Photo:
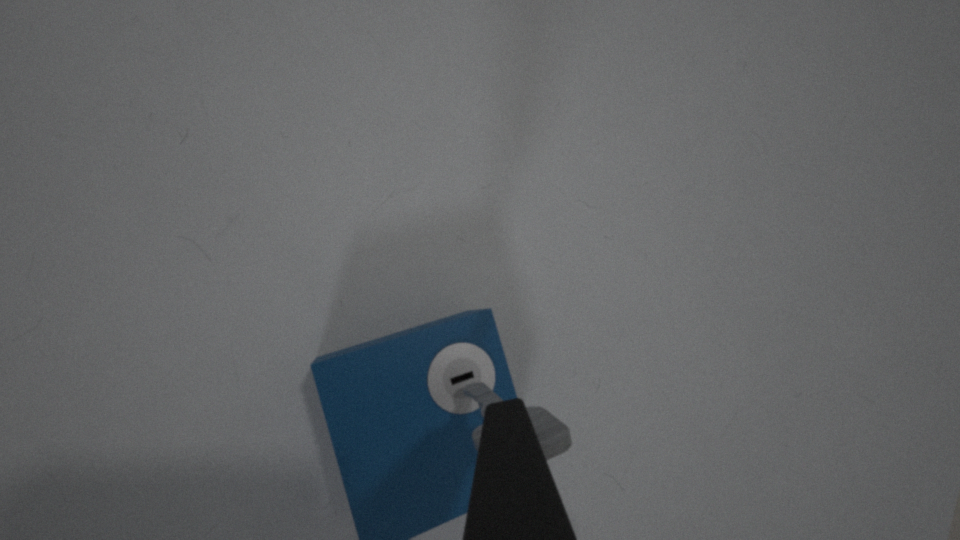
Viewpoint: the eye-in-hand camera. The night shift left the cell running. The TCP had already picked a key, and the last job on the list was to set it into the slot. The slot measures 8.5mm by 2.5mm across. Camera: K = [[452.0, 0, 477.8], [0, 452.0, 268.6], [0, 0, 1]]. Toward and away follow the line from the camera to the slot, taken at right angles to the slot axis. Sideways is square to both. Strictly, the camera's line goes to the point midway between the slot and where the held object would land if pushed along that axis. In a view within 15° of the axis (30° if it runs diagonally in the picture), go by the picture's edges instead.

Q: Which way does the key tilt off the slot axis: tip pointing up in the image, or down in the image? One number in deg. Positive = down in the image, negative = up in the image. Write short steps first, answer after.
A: Tip at (470, 386)
10 mm back along its center line: (480, 396)
If it were straight, that would be at (478, 390)
The difference has a component of 4.4 px down in the image
At about 3.26 px/mm, that's 4.4 / 3.26 = 1.3 mm
Its rear end leans asin(1.3 / 10) = 7° that way, so its tip points up in the image
Final answer: -7
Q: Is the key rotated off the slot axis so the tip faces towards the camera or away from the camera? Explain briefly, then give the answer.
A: Tip at (470, 386)
10 mm back along its center line: (480, 396)
If it were straight, that would be at (478, 390)
The difference has a component of 4.1 px away from the camera
At about 3.02 px/mm, that's 4.1 / 3.02 = 1.4 mm
Its rear end leans asin(1.4 / 10) = 8° that way, so its tip points towards the camera
Final answer: Towards
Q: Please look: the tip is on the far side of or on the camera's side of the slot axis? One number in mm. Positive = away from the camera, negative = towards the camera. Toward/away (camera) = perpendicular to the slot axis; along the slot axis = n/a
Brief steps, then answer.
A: Tip at (470, 386), slot at (462, 377)
Gap along the axis ≈ 7.4 mm
Pushed straight in, it lands at (464, 383)
Its miss has a component of 4.6 px away from the camera
Scale that way ≈ 2.74 px/mm
Offset = 4.6 / 2.74 = 1.7 mm
Final answer: 1.7
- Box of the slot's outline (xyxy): [449, 370, 474, 385]
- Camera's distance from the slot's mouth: 16.4 cm
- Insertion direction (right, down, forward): [-0.28, 0.11, 0.95]
